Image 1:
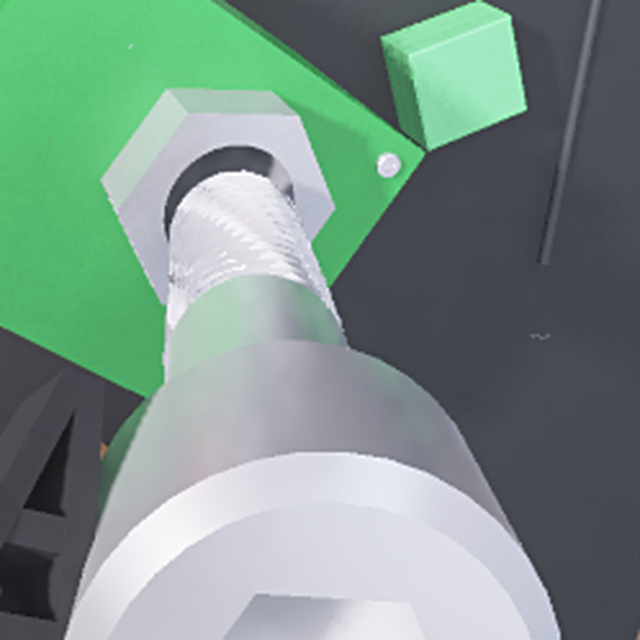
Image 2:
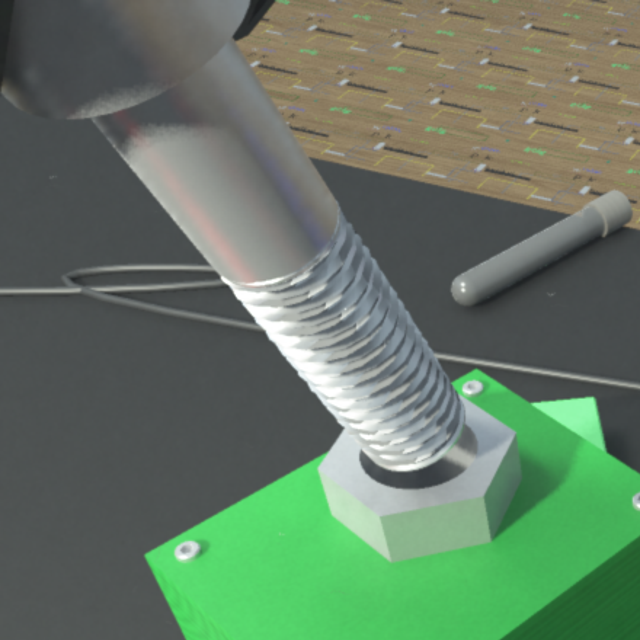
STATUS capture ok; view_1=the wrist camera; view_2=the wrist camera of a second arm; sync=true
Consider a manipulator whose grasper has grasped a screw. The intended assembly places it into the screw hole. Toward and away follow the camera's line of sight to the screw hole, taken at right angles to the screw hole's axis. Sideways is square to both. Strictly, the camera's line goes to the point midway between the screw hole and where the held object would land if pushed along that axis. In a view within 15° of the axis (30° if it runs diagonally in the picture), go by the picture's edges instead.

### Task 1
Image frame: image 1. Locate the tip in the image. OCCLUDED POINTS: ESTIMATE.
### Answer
[235, 234]

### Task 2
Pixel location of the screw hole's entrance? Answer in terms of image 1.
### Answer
[230, 209]

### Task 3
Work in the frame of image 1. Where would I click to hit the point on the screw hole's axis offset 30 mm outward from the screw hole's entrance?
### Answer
[302, 305]

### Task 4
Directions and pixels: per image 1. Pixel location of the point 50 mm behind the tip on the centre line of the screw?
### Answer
[258, 368]

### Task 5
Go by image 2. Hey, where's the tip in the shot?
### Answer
[415, 427]

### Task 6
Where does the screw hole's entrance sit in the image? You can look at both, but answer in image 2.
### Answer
[419, 450]

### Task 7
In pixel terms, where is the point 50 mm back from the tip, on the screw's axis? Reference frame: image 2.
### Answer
[270, 226]

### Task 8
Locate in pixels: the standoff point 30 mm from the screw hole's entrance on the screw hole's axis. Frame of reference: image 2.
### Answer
[389, 313]

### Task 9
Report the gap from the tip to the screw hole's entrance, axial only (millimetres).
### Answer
7 mm

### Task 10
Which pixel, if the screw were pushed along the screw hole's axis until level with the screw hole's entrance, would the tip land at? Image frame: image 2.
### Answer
[421, 455]

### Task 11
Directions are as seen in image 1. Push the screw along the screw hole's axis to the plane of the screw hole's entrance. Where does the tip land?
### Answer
[221, 215]

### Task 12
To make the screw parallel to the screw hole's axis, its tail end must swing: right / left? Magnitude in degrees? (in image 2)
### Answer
right, 16°

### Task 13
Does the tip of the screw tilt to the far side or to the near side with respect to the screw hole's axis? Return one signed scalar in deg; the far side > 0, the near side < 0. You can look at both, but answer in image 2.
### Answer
11

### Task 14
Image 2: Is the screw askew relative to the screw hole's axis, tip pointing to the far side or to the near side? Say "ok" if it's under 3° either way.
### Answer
far side

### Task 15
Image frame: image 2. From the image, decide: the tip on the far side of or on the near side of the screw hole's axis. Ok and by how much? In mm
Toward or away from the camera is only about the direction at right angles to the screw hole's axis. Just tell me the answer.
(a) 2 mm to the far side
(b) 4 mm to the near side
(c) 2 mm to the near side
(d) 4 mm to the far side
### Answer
c

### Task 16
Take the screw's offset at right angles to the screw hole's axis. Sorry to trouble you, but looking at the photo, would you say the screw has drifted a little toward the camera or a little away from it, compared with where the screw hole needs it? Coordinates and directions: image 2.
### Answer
toward

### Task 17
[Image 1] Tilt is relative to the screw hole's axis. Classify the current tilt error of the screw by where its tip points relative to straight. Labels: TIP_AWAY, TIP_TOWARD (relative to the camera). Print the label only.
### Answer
TIP_AWAY

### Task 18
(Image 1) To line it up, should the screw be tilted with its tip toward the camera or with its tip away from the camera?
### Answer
Tilt it 18° with its tip toward the camera.
